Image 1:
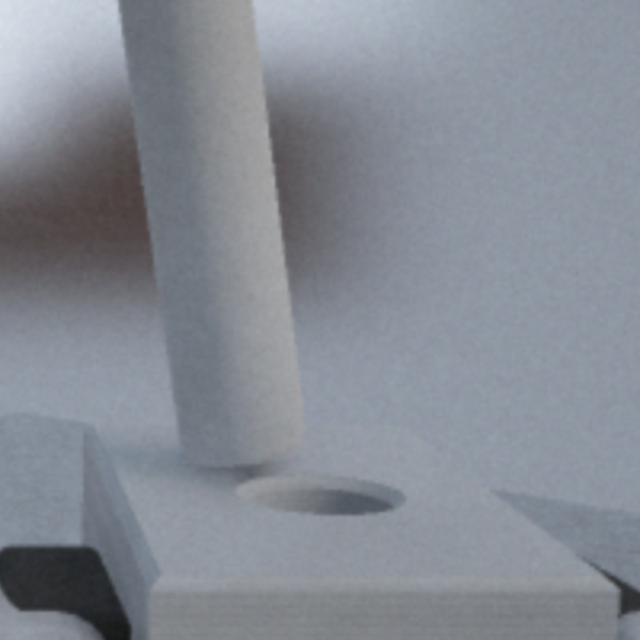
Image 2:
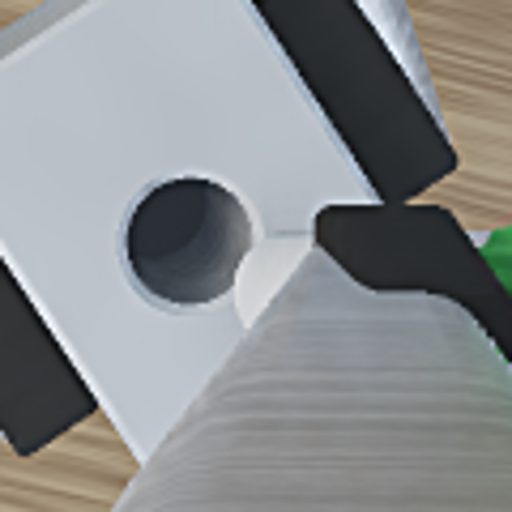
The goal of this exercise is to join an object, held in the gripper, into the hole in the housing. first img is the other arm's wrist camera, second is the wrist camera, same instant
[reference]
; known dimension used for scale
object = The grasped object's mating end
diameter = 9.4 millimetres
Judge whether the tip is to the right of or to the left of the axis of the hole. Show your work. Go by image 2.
Tip at (287, 290), hole at (191, 242)
Gap along the axis ≈ 1.7 mm
Pushed straight in, it lands at (283, 287)
Its miss has a component of 92.9 px to the right
Scale that way ≈ 12.41 px/mm
Offset = 92.9 / 12.41 = 7.5 mm
Answer: right

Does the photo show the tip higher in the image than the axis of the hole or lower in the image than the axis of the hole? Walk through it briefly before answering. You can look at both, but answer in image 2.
Tip at (287, 290), hole at (191, 242)
Gap along the axis ≈ 1.7 mm
Pushed straight in, it lands at (283, 287)
Its miss has a component of 46.2 px toward the bottom of the picture
Scale that way ≈ 12.46 px/mm
Offset = 46.2 / 12.46 = 3.7 mm
Answer: lower

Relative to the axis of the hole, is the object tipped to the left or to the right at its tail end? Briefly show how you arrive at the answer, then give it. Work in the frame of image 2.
Tip at (287, 290)
10 mm back along its center line: (325, 294)
If it were straight, that would be at (310, 311)
The difference has a component of 15.2 px to the right
At about 13.18 px/mm, that's 15.2 / 13.18 = 1.2 mm
Its tail end leans asin(1.2 / 10) = 7° that way, so its tip points to the left
Answer: right

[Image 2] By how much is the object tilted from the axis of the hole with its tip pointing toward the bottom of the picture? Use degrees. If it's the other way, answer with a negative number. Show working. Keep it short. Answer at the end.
Tip at (287, 290)
10 mm back along its center line: (325, 294)
If it were straight, that would be at (310, 311)
The difference has a component of 16.4 px toward the top of the picture
At about 13.27 px/mm, that's 16.4 / 13.27 = 1.2 mm
Its tail end leans asin(1.2 / 10) = 7° that way, so its tip points toward the bottom of the picture
Answer: 7
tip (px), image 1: (243, 449)
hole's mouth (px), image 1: (320, 494)
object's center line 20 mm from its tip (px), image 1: (209, 186)
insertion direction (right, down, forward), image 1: [0.00, 0.98, 0.18]
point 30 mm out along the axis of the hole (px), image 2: (249, 301)
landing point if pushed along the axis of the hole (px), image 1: (242, 470)

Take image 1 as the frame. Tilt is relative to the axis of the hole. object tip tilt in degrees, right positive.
9

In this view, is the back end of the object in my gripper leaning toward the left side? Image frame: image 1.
Yes
